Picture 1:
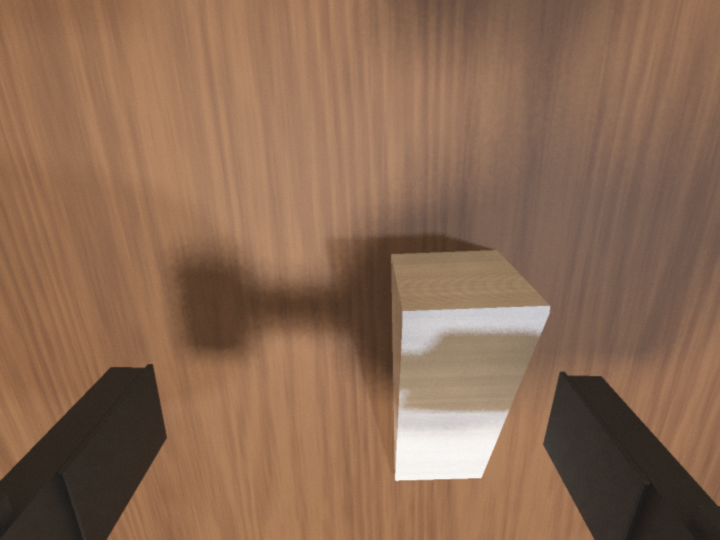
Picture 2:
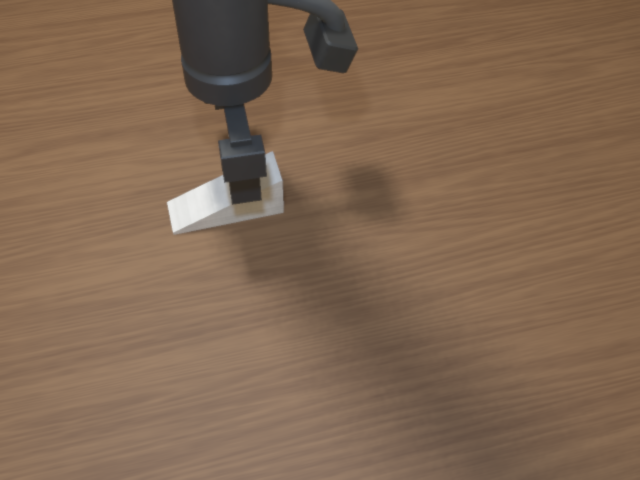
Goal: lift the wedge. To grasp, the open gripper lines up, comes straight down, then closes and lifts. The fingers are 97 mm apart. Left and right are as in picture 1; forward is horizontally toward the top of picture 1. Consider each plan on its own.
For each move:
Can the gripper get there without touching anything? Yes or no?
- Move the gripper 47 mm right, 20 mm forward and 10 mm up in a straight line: Yes
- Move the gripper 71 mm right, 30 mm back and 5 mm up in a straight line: Yes
